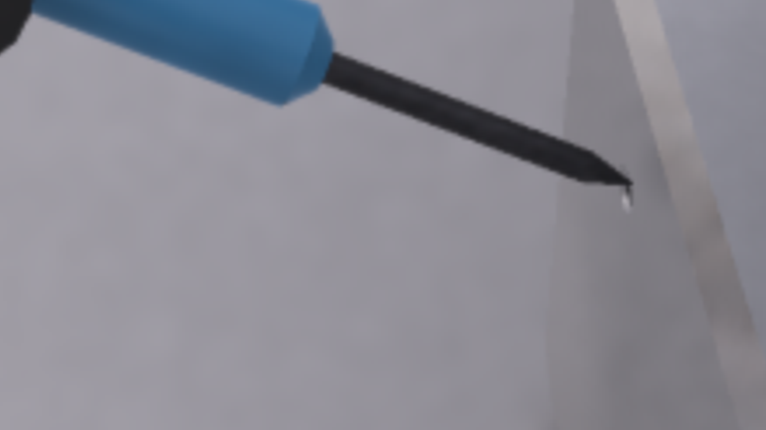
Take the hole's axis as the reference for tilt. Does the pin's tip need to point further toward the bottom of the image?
No
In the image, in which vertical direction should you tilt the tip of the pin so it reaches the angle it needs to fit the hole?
Up
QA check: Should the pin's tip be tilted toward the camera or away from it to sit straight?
The tip should be tilted 7° toward the camera.
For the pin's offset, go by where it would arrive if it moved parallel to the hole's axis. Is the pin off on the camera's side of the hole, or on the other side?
the camera's side
